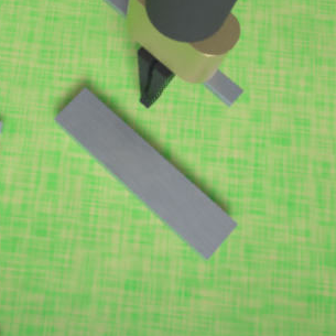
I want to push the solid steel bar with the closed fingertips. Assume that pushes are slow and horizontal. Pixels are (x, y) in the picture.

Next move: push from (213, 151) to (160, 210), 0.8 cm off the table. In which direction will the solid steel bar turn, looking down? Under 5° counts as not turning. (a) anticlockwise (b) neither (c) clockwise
c
